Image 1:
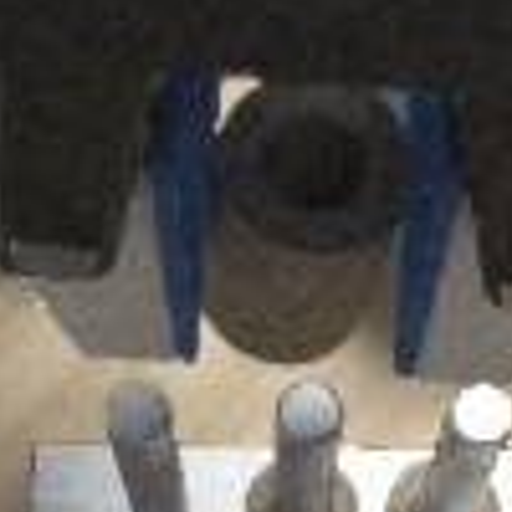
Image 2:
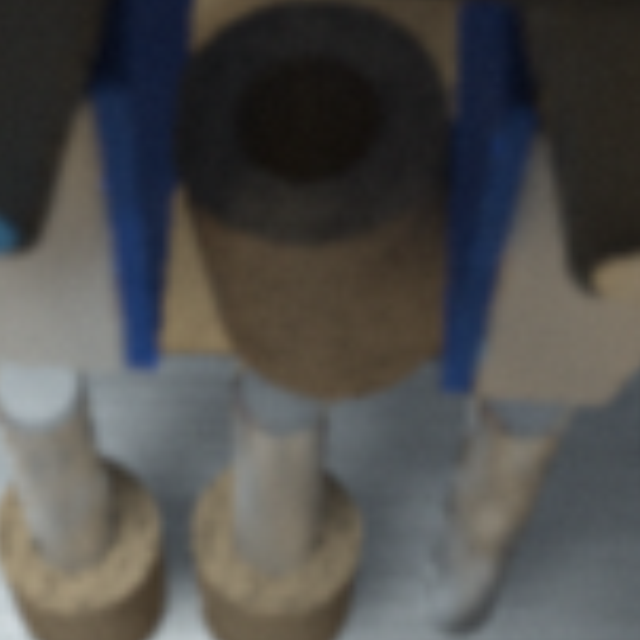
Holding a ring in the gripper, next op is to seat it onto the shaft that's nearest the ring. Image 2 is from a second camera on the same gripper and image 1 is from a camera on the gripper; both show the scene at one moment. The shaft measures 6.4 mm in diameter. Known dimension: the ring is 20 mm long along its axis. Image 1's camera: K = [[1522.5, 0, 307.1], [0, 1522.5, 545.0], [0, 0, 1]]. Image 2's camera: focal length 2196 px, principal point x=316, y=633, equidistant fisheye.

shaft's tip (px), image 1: x=310, y=411
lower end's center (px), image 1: x=282, y=287
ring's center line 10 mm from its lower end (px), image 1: x=297, y=230
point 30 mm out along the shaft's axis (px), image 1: x=321, y=268
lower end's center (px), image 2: x=336, y=290
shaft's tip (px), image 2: x=281, y=386
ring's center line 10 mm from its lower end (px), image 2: x=323, y=210
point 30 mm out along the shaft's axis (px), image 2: x=288, y=178
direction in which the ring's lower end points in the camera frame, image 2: [0.07, 0.25, 0.96]
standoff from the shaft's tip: 21.2 mm
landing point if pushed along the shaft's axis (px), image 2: x=324, y=423
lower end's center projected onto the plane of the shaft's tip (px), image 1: x=279, y=385

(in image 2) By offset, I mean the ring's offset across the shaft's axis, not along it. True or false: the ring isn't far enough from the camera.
True

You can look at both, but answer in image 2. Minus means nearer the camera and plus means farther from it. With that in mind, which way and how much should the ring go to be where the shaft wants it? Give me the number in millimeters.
+2.3 mm

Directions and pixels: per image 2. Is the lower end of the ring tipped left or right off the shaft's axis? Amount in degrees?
right, 6°

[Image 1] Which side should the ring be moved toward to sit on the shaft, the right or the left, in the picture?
right

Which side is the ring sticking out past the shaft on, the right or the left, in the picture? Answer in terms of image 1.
left
